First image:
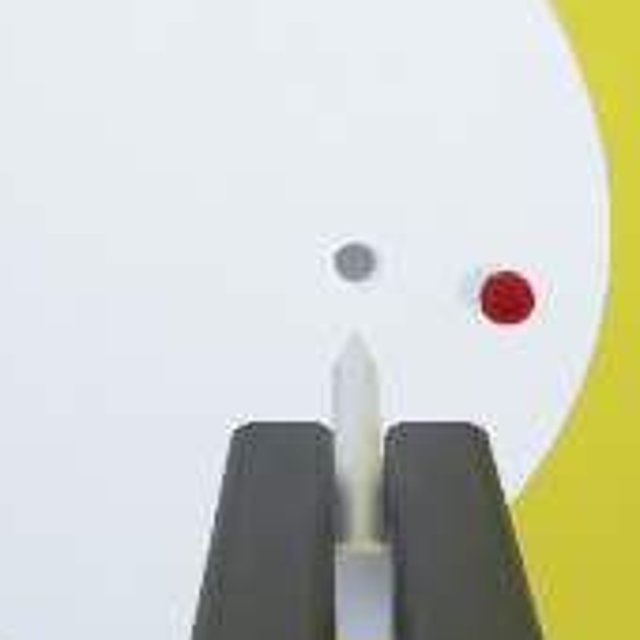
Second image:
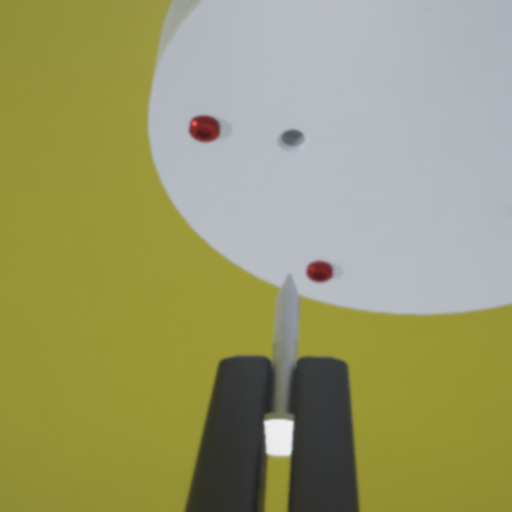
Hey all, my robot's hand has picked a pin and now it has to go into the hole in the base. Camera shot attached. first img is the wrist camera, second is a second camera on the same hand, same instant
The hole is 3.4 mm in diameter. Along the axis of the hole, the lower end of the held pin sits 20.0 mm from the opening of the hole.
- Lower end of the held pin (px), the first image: (354, 333)
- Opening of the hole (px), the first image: (354, 265)
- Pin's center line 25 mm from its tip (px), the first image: (362, 584)
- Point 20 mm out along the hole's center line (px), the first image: (357, 389)
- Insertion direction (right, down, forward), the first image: [0.05, -0.31, 0.95]
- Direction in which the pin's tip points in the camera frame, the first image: [0.04, -0.43, 0.90]
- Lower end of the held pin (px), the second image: (289, 274)
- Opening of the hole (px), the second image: (293, 140)
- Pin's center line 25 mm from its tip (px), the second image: (280, 429)
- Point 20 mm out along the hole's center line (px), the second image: (287, 253)
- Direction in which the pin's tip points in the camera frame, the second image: [0.00, -0.70, 0.72]
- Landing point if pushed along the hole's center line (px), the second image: (295, 162)
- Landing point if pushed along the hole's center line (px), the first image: (351, 215)
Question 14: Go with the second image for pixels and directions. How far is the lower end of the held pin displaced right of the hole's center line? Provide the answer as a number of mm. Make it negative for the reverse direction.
0.4
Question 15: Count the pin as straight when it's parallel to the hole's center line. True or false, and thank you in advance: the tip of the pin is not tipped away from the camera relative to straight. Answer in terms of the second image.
False
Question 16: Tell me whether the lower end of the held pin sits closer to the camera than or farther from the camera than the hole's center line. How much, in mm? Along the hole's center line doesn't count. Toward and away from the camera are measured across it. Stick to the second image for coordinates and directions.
Farther, 4.3 mm
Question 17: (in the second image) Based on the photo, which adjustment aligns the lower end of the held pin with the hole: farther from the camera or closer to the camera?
Closer
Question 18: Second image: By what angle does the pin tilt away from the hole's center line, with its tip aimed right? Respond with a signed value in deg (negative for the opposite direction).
1
